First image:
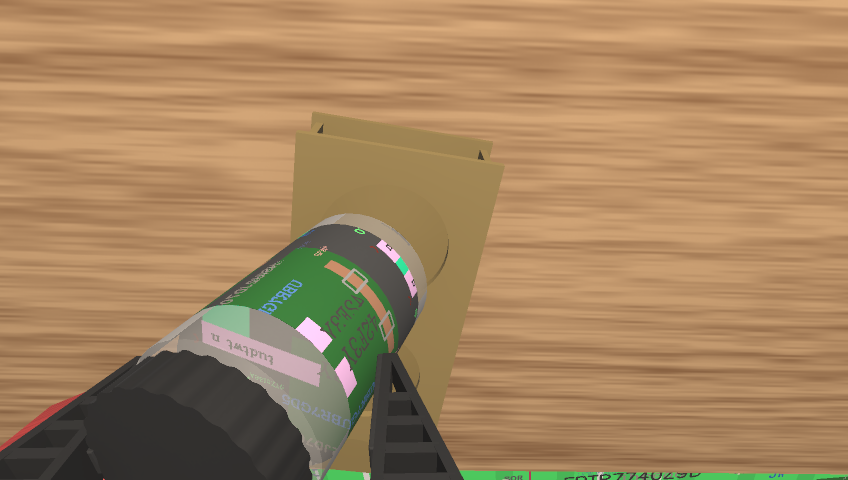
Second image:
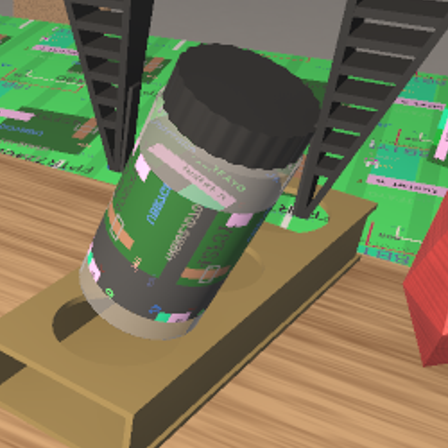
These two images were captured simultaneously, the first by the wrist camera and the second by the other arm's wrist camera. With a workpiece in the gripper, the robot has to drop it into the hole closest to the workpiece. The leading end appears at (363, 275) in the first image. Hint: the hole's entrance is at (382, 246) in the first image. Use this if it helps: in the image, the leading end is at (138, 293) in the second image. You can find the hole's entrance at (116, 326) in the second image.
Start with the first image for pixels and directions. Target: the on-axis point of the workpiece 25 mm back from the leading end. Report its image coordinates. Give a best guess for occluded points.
(332, 310)

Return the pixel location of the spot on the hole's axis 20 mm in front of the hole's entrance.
(379, 271)

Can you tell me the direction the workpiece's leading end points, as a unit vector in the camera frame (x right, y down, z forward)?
[0.30, -0.39, 0.87]

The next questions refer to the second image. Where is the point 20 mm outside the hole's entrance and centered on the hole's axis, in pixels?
(120, 285)

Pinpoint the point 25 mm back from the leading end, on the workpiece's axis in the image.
(163, 248)

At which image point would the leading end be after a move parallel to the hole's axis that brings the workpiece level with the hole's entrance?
(134, 326)

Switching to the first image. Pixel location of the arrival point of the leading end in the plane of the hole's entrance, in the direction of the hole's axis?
(367, 255)

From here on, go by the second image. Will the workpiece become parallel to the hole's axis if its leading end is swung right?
Yes

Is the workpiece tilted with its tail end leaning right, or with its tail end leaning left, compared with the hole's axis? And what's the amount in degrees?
Right, 16°

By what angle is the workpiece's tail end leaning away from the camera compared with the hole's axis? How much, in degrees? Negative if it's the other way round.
-10

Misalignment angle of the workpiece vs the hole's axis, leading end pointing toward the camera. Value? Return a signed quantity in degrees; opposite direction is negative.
-10

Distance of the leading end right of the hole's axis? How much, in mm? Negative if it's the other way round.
7.5

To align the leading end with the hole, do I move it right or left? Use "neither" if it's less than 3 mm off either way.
Left
